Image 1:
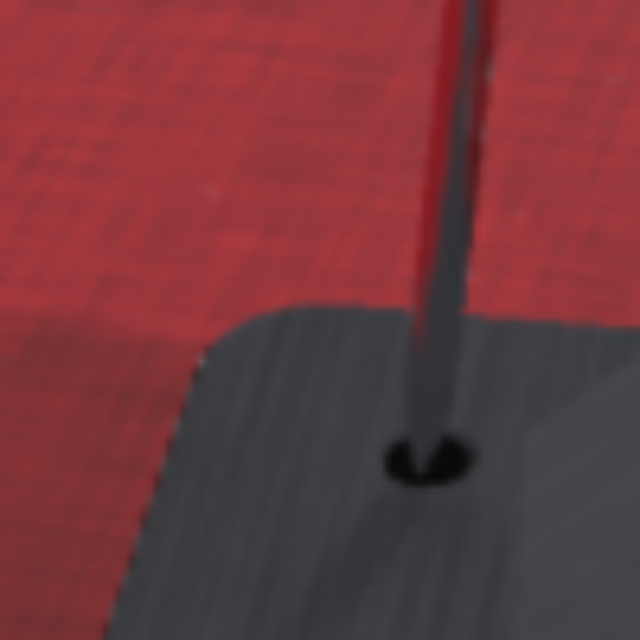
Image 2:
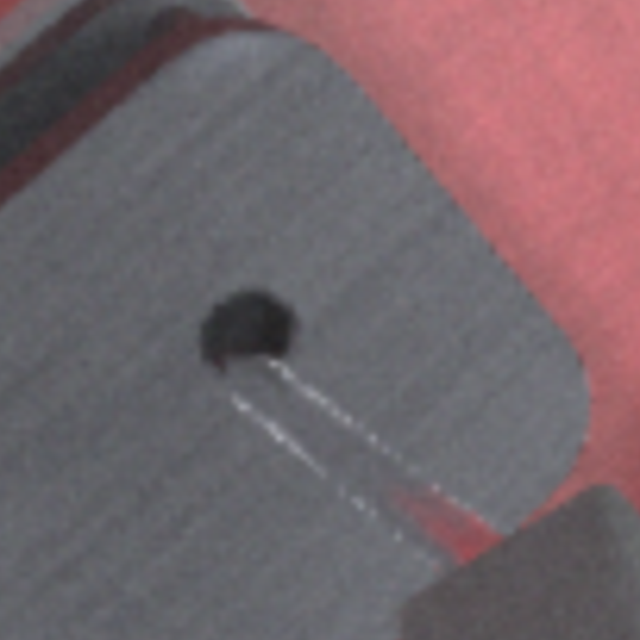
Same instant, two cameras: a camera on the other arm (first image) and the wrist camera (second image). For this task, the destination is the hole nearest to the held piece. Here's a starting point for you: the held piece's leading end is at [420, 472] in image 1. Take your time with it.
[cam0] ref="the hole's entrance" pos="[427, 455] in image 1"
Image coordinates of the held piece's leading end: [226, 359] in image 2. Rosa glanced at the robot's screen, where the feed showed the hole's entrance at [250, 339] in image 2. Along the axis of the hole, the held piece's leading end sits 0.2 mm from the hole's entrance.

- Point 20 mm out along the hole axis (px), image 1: [423, 228]
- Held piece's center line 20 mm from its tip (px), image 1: [446, 236]
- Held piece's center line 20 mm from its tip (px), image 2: [342, 451]
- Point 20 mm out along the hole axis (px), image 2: [334, 424]
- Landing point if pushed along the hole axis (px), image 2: [225, 358]
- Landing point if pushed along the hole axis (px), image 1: [420, 474]
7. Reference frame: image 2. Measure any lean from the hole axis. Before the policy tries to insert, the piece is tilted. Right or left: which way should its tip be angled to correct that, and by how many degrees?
Right, 6 degrees
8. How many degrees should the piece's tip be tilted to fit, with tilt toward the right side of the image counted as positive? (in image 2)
6°
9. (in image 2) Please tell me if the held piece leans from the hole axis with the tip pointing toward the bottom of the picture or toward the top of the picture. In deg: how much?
2° up
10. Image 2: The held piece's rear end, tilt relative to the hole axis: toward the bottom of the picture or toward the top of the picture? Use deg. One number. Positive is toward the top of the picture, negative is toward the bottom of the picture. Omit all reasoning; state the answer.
-2
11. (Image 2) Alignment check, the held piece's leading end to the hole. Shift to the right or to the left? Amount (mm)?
2 mm right
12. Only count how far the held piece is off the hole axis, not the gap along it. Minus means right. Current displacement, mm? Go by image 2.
2 mm
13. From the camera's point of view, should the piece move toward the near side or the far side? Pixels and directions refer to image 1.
Toward the far side.
